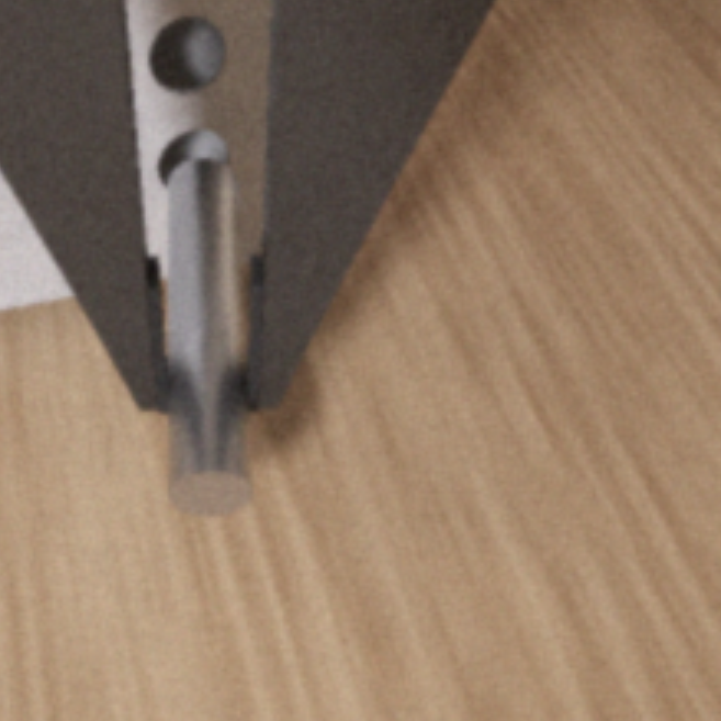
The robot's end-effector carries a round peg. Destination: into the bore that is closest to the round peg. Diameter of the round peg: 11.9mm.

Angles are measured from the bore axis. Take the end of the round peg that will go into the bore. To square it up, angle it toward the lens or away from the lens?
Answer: Away from the lens

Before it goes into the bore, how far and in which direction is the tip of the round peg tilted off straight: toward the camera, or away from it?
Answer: 2° toward the camera

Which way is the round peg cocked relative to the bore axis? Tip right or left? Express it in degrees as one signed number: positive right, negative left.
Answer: +16

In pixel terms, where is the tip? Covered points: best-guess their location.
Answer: [203, 186]

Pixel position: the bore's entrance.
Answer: [193, 164]

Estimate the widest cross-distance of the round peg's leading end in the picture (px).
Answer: 71 px

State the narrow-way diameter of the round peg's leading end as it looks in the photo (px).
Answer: 55 px

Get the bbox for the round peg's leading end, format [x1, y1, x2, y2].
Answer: [168, 158, 238, 213]

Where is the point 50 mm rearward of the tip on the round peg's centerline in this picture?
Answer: [209, 432]

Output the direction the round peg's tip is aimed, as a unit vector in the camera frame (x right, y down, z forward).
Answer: [-0.05, -0.87, 0.50]

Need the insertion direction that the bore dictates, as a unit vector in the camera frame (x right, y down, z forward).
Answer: [-0.30, -0.76, 0.58]

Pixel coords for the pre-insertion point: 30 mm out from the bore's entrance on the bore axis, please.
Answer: [243, 273]

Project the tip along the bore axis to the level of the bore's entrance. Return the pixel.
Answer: [193, 164]

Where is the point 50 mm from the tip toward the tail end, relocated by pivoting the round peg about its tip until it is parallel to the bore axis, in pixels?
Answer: [296, 392]

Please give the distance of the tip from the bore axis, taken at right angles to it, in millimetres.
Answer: 0 mm
